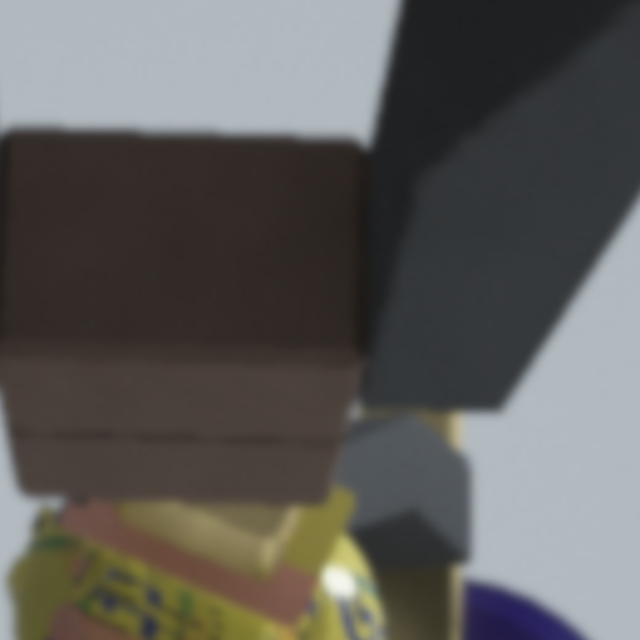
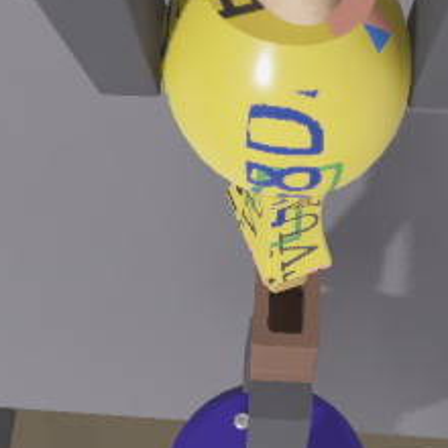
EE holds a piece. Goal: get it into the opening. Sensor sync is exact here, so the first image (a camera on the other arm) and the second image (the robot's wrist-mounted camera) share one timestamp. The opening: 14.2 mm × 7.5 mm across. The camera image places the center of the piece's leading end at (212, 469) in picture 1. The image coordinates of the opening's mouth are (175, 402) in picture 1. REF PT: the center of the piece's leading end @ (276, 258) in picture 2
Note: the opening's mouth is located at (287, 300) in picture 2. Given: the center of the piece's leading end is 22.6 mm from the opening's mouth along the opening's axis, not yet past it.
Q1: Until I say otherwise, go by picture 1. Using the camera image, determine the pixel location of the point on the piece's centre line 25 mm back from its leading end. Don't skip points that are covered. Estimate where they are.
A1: (204, 555)
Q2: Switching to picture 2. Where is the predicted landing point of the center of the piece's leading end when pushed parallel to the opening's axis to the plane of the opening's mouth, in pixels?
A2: (272, 312)
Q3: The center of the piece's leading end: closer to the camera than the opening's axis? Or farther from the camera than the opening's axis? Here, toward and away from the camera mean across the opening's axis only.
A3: closer
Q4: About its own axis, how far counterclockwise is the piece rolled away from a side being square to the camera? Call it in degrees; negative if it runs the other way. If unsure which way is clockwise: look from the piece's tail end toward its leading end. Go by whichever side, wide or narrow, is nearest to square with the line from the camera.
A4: +23
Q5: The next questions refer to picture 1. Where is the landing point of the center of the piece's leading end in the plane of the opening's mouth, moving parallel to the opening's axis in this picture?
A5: (221, 361)
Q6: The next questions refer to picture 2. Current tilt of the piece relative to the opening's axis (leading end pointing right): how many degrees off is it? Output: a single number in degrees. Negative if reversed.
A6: +1
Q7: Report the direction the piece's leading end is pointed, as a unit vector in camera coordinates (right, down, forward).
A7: [-0.03, 0.60, 0.80]
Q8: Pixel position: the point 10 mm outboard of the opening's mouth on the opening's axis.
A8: (289, 277)
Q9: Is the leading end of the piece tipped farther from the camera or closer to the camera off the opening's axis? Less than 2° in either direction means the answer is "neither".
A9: neither
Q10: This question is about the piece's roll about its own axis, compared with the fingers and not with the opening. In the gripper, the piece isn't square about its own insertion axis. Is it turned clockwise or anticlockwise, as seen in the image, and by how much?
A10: anticlockwise, 23°
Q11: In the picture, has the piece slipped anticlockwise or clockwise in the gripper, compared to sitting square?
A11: anticlockwise
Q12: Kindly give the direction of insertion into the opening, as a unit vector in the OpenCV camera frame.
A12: [-0.05, 0.60, 0.80]
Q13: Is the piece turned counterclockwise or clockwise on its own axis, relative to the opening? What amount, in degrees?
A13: 23° counterclockwise
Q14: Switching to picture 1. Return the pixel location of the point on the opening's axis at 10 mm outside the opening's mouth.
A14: (174, 452)
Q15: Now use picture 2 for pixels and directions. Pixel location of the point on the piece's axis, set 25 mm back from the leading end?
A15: (279, 182)
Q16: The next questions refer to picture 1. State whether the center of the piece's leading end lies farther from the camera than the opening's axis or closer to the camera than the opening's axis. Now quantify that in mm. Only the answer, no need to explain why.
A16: 3 mm farther
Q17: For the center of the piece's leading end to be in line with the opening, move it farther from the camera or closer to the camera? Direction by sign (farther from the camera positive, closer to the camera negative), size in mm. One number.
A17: -3
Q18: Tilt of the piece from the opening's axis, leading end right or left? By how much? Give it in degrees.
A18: 0°
